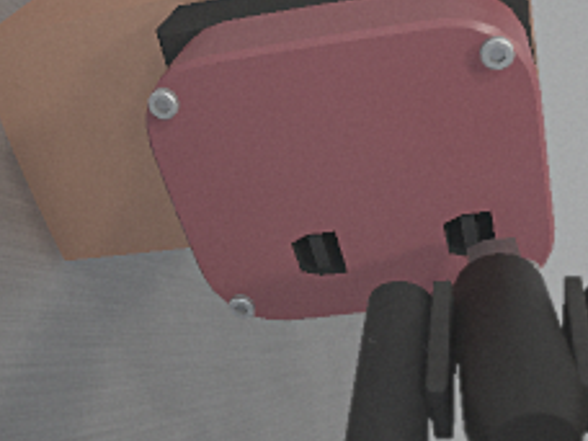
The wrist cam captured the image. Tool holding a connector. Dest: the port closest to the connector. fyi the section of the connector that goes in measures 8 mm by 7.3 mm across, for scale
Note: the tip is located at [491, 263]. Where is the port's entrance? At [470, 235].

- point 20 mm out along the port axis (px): [476, 323]
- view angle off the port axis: 37°
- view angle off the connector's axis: 24°
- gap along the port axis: 5.9 mm
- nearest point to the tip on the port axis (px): [471, 259]
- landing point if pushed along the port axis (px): [489, 239]
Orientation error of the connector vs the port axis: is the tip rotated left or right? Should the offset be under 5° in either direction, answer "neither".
neither
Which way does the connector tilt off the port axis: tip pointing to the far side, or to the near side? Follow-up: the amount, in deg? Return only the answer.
16° to the far side
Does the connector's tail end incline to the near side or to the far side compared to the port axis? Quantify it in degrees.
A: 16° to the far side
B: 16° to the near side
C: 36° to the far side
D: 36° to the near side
B
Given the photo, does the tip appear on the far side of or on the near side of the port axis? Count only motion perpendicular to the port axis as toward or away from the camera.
far side
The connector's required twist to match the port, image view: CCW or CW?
CCW
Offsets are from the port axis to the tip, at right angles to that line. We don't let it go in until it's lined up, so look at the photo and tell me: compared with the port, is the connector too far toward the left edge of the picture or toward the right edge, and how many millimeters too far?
Toward the right edge, 3.0 mm
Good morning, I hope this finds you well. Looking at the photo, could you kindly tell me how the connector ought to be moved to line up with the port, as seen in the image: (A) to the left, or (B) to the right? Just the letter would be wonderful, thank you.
A
